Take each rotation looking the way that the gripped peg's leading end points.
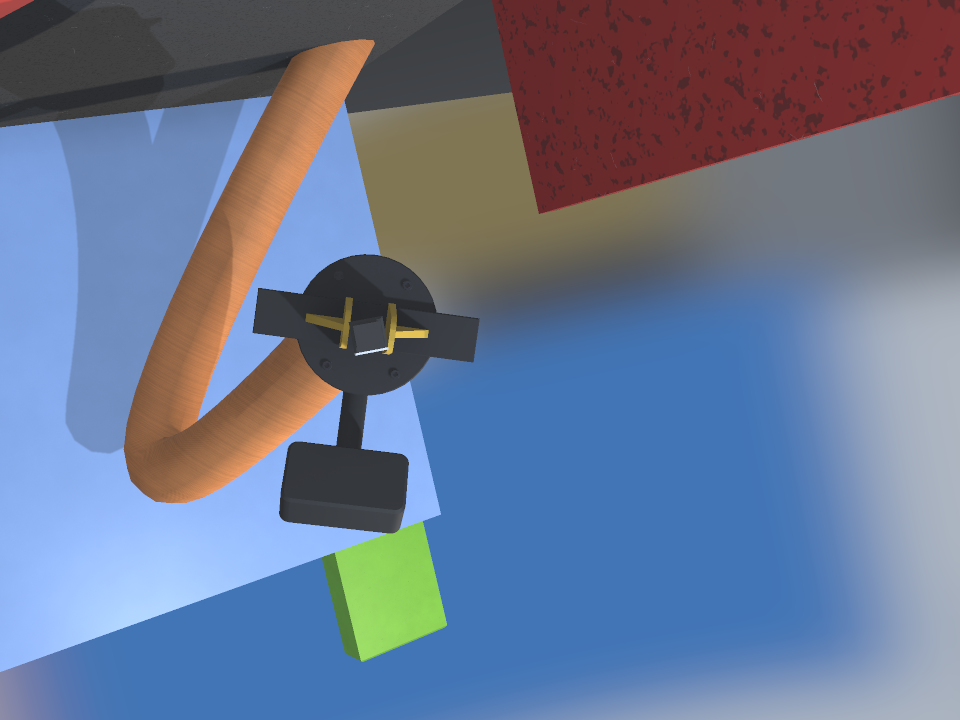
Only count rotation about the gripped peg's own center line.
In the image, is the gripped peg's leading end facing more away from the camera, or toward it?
Toward

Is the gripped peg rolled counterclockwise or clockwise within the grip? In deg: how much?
18 degrees clockwise
